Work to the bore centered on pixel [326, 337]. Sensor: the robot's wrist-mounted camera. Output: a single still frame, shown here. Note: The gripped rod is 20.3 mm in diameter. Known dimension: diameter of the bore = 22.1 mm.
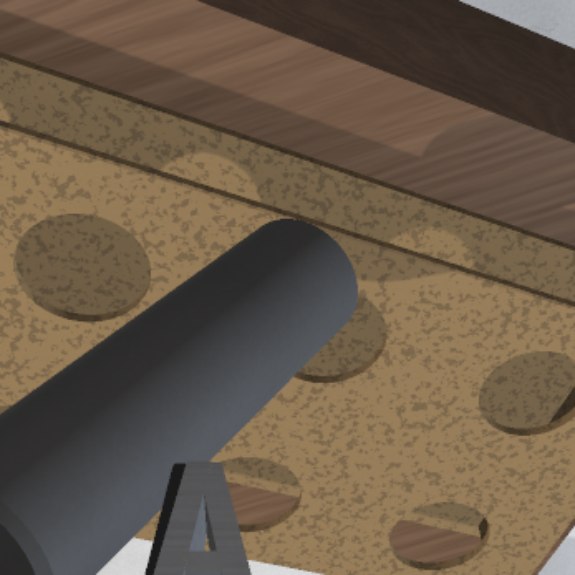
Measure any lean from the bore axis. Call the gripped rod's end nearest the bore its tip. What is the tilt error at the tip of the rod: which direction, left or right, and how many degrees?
Right, 29°
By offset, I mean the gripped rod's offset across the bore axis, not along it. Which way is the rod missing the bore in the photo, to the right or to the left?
It's missing it to the left.
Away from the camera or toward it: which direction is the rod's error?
Toward the camera.
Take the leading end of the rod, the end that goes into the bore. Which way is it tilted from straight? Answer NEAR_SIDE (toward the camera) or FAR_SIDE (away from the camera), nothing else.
FAR_SIDE
